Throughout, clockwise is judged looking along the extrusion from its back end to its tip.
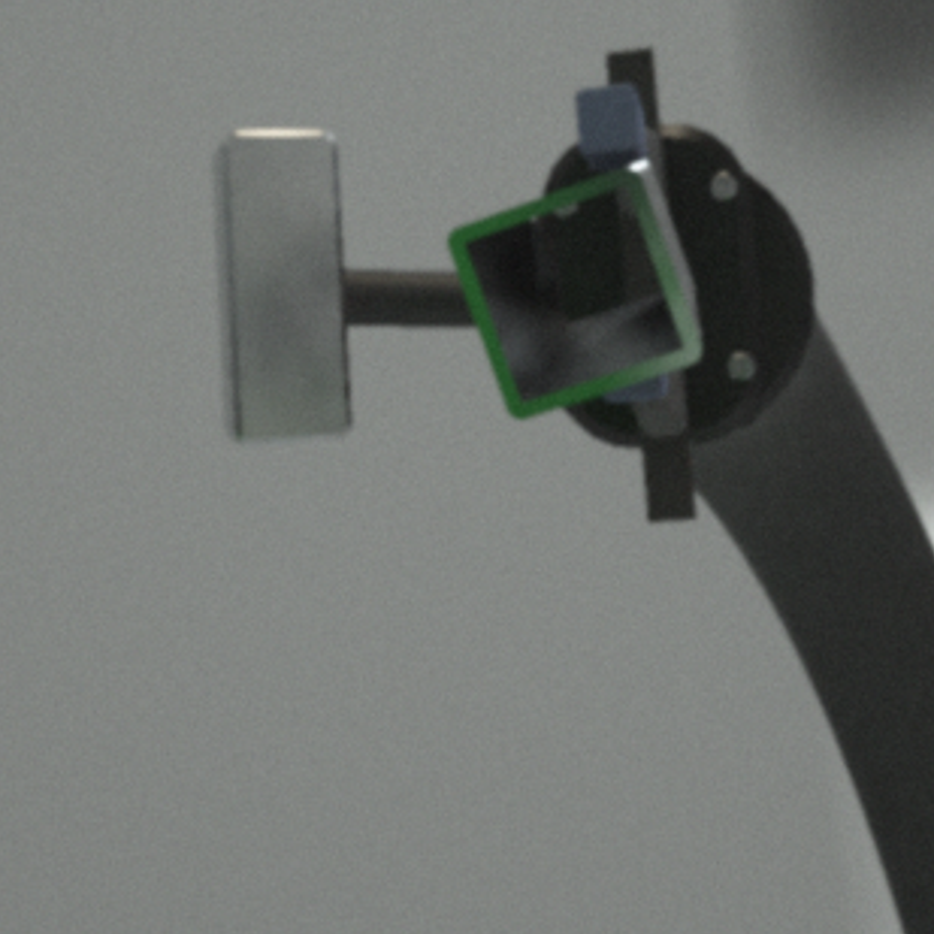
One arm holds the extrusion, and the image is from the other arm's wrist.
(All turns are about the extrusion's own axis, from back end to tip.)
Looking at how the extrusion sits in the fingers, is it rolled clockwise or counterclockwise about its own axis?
clockwise
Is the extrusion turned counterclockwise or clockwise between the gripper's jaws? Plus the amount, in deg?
clockwise, 14 degrees
